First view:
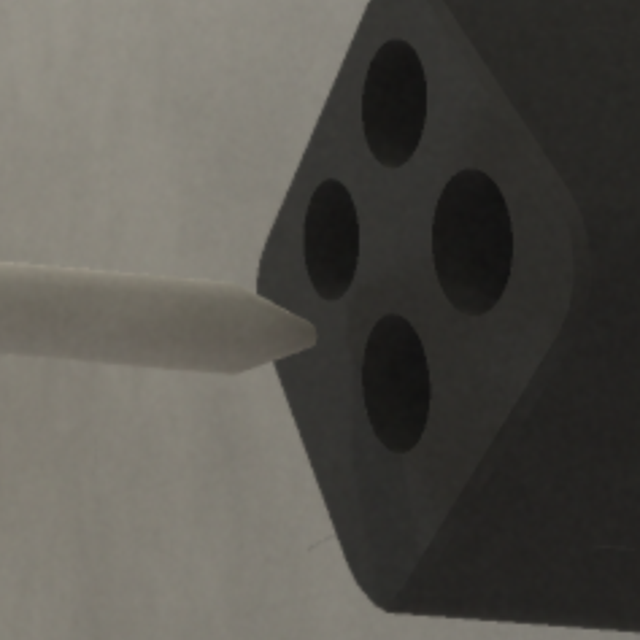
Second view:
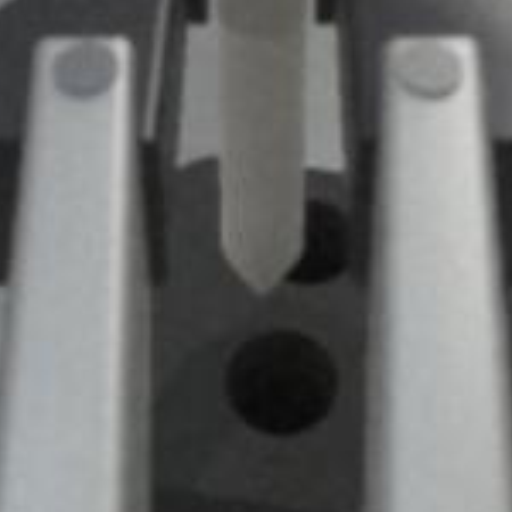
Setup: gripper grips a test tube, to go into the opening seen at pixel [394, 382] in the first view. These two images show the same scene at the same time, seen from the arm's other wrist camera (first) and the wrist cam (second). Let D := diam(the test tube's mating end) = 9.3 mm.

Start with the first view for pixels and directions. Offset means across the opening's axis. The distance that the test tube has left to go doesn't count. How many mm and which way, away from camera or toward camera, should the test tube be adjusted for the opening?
9 mm toward the camera.
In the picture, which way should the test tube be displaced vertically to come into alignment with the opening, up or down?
Down
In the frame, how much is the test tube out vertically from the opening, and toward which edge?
4 mm, toward the top edge
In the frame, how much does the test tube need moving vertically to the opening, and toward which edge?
4 mm, toward the bottom edge
